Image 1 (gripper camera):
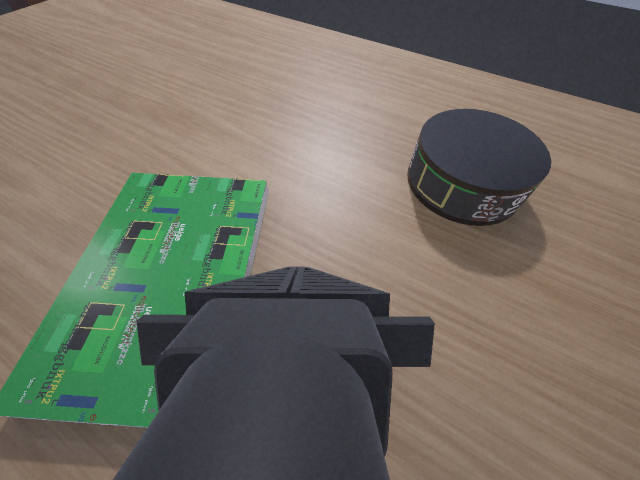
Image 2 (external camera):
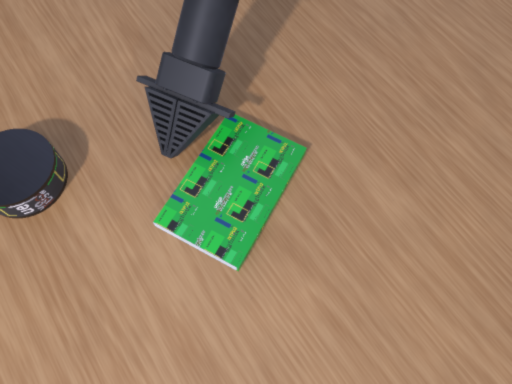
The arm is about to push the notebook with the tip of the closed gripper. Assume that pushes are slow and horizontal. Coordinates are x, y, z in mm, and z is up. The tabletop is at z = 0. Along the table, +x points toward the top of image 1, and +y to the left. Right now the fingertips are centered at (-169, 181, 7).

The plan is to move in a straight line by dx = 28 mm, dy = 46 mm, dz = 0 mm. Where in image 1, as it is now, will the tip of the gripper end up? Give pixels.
(227, 239)

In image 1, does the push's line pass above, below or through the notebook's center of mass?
Above it

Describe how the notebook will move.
It slides, and turns counterclockwise by about 10° (seen from above).

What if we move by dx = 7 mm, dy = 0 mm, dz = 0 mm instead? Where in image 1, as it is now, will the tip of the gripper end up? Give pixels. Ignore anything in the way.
(298, 270)
